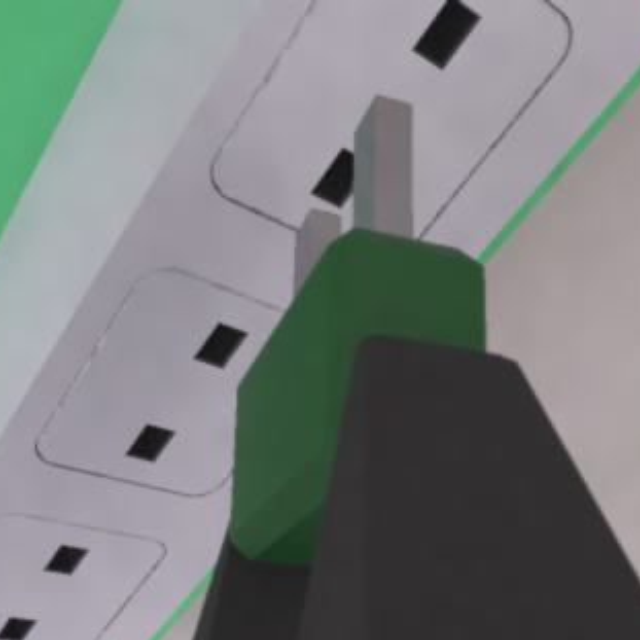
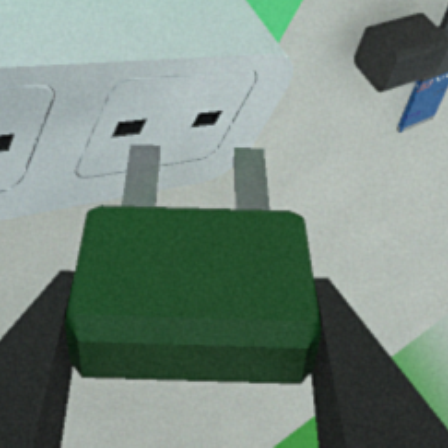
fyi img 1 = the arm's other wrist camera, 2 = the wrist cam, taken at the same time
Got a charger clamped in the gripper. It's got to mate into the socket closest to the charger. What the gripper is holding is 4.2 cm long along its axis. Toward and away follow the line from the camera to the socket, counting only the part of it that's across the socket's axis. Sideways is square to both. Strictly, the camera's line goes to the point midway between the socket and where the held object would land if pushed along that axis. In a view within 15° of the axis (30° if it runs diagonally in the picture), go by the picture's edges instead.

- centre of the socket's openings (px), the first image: [391, 109]
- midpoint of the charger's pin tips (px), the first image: [347, 173]
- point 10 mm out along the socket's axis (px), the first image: [417, 152]
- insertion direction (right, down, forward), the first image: [-0.29, -0.75, 0.60]
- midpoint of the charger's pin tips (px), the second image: [196, 151]
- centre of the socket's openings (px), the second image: [169, 123]
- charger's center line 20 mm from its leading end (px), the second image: [194, 236]
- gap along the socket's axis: 15.4 mm
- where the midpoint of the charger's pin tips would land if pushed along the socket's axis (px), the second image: [168, 96]
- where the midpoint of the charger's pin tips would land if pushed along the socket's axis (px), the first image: [312, 103]
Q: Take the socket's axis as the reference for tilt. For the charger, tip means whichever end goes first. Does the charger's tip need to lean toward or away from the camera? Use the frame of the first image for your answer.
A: It needs to lean away from the camera.
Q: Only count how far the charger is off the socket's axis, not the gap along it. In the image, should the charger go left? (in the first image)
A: No
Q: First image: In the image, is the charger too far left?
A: Yes
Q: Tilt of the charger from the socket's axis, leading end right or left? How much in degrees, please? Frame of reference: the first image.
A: 24 degrees right
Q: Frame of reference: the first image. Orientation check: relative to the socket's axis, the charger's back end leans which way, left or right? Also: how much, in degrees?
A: 24 degrees left
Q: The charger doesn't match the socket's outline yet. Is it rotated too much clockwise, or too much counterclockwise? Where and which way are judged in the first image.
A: It's rotated too much counterclockwise.
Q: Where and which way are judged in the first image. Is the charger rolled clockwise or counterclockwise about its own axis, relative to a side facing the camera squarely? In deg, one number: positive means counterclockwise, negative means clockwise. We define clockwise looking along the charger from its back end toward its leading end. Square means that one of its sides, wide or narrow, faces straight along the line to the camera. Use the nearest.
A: -19
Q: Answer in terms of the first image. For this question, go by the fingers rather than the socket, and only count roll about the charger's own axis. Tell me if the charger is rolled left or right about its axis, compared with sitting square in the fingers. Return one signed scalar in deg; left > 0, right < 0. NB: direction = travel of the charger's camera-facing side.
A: 0
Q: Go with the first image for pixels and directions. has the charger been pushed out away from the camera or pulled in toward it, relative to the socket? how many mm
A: pulled in toward the camera, 6.6 mm
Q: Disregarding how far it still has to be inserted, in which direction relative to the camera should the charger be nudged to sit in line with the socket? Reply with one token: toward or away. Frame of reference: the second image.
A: away
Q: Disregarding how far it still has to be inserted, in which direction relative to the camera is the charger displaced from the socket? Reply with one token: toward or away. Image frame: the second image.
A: toward
